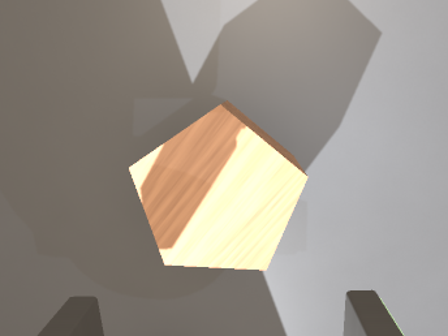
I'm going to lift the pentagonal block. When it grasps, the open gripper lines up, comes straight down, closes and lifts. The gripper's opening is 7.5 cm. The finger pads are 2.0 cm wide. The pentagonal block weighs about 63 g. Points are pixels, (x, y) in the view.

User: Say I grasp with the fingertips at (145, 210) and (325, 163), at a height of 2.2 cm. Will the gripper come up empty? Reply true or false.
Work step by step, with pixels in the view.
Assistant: Way in: clear.
The fingers overlap it by 2.2 cm from their tips.
Width at the pads: 5.7 cm
Once gripped, the pads press on it head-on.
Weight: about 63 g
Center of mass: (221, 185), 0.4 cm horizontally from the middle of where it's gripped
The pads can hold that.
Answer: false
